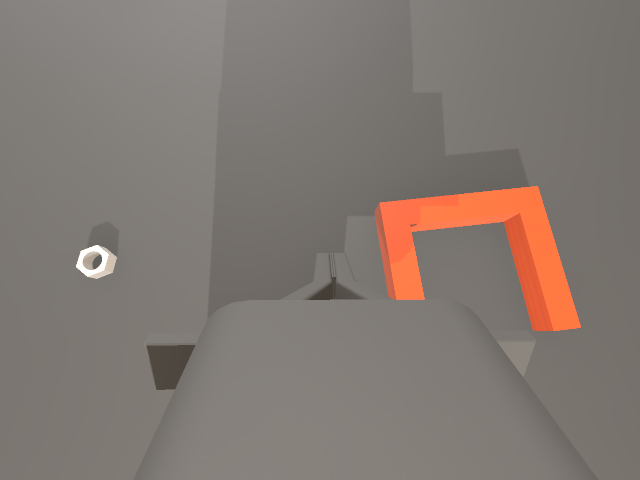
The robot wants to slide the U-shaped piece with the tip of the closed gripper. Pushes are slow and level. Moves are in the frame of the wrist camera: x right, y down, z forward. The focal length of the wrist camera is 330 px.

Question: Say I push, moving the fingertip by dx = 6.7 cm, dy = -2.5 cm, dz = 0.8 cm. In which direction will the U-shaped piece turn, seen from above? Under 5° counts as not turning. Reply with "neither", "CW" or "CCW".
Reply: CW
